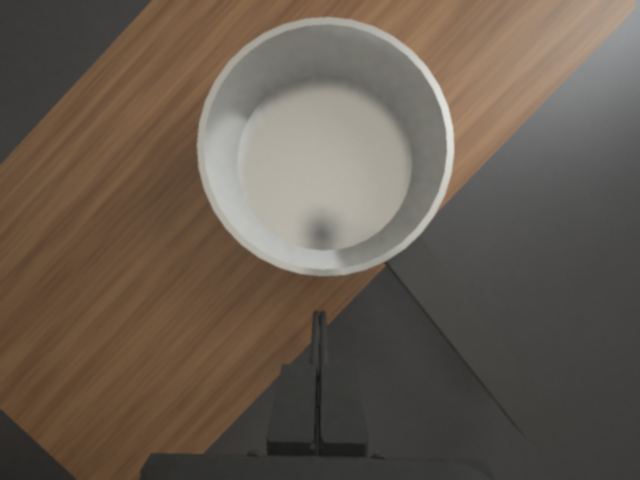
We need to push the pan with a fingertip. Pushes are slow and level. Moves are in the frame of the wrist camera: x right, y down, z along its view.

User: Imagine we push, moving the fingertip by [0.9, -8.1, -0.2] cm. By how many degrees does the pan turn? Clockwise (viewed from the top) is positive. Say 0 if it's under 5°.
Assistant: 0

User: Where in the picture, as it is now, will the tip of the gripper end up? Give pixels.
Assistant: [334, 193]

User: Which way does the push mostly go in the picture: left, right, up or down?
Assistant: up

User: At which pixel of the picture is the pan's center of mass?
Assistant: [338, 176]

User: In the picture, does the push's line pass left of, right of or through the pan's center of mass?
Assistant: Through it
